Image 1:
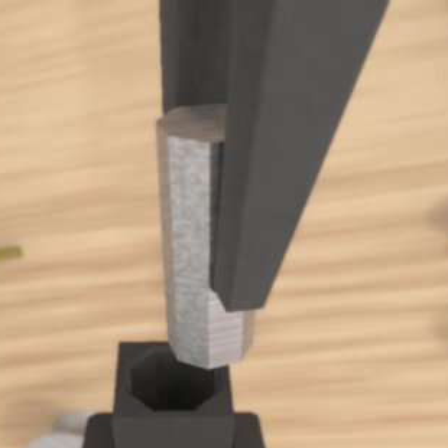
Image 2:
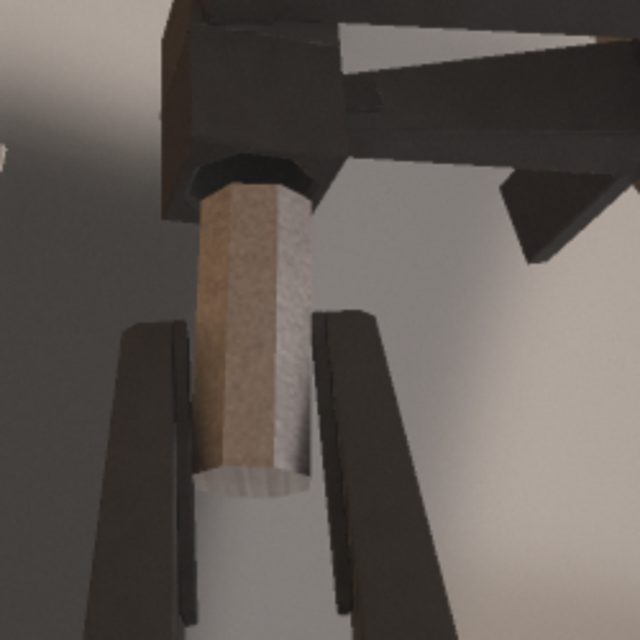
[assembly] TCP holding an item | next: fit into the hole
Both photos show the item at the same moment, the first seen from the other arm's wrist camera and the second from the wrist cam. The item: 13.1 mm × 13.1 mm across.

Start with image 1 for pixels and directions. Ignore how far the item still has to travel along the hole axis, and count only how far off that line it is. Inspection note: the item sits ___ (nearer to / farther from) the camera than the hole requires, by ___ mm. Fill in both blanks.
Farther from, 1.4 mm

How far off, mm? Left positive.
-6.1 mm

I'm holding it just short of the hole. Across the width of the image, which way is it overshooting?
To the right.

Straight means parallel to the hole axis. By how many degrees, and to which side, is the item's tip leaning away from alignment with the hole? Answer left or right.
2 degrees, right

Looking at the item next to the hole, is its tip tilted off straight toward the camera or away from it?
Its tip is tilted off toward the camera.

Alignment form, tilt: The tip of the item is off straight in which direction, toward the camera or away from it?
The tip is off straight by 3° toward the camera.

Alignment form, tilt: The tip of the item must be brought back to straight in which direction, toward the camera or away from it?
The tip must be brought back 3° away from the camera.
